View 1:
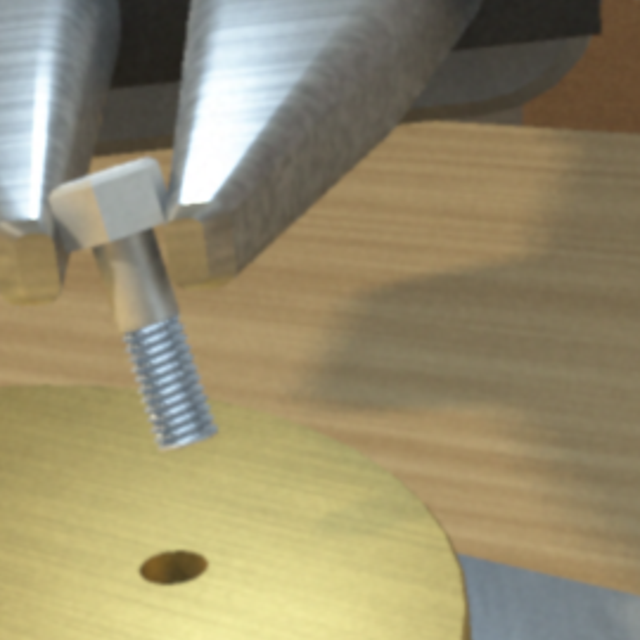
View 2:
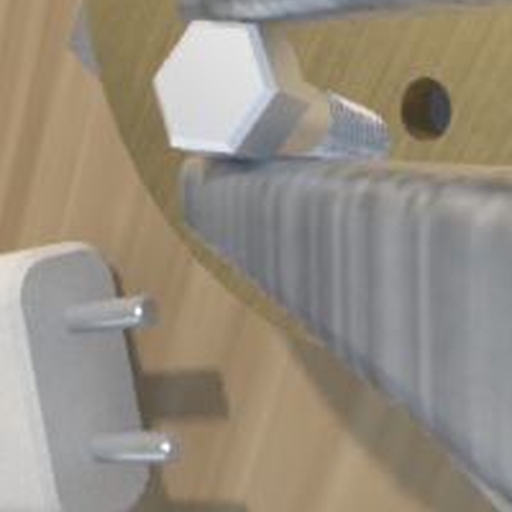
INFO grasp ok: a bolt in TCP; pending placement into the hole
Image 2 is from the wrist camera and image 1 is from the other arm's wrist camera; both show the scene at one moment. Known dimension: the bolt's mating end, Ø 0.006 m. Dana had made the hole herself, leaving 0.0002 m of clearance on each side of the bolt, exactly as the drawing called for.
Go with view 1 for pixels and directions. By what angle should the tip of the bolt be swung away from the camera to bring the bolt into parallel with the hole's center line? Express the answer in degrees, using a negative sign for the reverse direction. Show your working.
If it were straight, the bolt would be seen about 64° from end-on
It's seen about 81° from end-on
Its back end leans 81 - 64 = 17° farther from the camera, so its tip points closer to the camera
Answer: 17
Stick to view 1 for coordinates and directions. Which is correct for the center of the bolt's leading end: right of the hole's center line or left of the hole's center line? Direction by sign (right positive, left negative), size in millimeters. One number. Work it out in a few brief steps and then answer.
Tip at (188, 442), hole at (173, 567)
Gap along the axis ≈ 11.7 mm
Pushed straight in, it lands at (203, 554)
Its miss has a component of 31.7 px right
Scale that way ≈ 10.88 px/mm
Offset = 31.7 / 10.88 = 2.9 mm
Answer: 2.9
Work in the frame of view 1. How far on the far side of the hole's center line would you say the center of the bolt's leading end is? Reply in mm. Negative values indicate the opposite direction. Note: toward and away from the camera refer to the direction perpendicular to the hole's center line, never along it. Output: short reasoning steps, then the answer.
View 1: tip at (188, 442), hole at (173, 567)
View 2: tip at (360, 142), hole at (425, 109)
Let g be the gap along the axis, d the offset away from view 1's camera, and s the offset to the right in view 1
s ≈ 2.9 mm
In view 1 it looks 11.0 mm out along the axis: 0.87 g + 0.49 d = 11.0
In view 2 it looks 5.9 mm out along the axis: 0.63 g - 0.78 d - 0.07 s = 5.9
Solving: g = 11.7 mm, d = 1.6 mm
Answer: 1.6
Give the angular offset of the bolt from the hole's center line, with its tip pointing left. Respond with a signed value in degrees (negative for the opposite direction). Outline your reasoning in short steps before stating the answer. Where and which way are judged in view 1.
Tip at (188, 442)
20 mm back along its center line: (120, 232)
If it were straight, that would be at (161, 238)
The difference has a component of 39.6 px left
At about 11.35 px/mm, that's 39.6 / 11.35 = 3.5 mm
Its back end leans asin(3.5 / 20) = 10° that way, so its tip points right
Answer: -10
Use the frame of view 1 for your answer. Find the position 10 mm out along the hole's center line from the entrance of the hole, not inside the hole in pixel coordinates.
(160, 471)
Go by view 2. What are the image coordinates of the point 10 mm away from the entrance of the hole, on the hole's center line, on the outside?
(357, 112)
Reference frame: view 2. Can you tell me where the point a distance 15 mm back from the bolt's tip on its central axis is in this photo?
(280, 111)
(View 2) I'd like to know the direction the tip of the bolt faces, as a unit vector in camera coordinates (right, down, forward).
[0.48, 0.20, 0.85]
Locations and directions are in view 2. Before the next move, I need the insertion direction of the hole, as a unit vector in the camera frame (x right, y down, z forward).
[0.72, -0.01, 0.70]
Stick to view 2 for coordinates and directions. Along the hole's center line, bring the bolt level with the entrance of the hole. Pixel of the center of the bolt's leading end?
(441, 137)
